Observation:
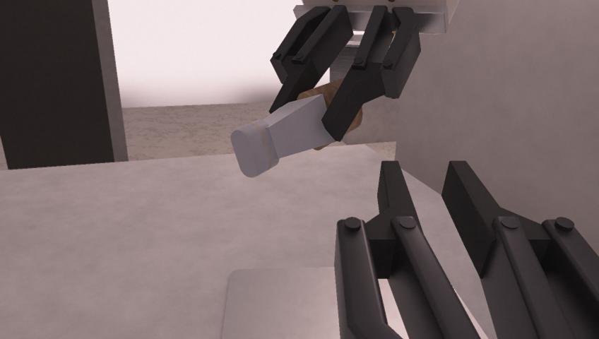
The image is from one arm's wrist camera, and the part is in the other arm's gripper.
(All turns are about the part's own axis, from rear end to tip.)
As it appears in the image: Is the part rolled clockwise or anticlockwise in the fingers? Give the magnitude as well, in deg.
Anticlockwise, 19 degrees
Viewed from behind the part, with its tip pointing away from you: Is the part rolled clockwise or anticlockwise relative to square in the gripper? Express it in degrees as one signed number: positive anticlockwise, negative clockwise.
-19
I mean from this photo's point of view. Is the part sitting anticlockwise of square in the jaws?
Yes
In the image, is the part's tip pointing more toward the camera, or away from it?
Toward
